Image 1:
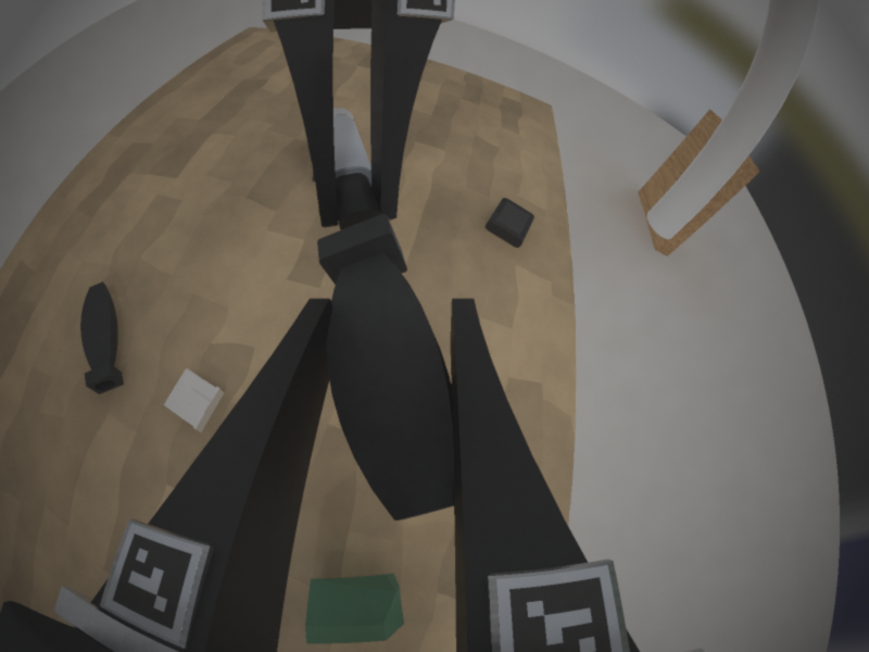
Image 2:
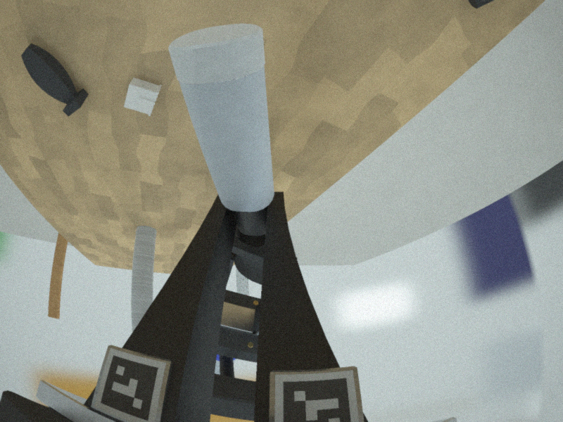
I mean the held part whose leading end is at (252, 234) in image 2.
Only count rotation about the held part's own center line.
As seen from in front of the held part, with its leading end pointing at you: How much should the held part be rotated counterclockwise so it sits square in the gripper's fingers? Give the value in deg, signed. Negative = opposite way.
+12
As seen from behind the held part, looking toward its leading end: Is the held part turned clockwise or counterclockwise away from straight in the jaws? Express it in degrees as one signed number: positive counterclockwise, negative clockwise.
+12
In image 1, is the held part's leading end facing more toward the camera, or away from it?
Away
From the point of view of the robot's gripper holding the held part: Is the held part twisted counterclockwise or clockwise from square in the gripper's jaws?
Counterclockwise
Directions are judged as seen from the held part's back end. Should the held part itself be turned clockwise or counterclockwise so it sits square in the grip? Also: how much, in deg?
Clockwise, 12 degrees
